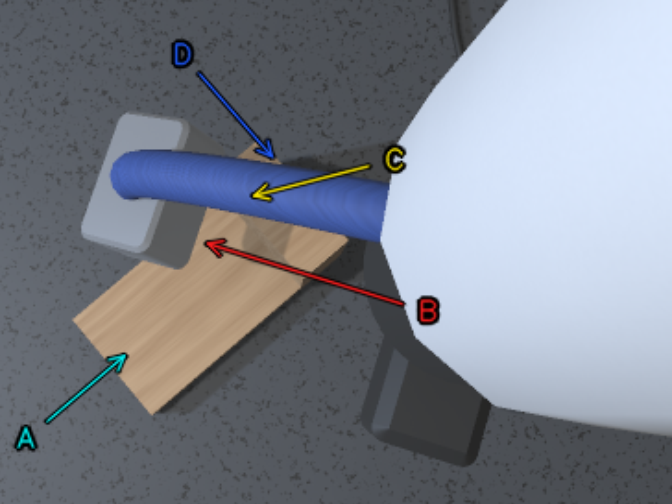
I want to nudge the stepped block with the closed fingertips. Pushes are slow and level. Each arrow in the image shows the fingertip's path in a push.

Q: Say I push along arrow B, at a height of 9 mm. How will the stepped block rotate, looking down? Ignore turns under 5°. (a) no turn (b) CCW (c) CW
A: b
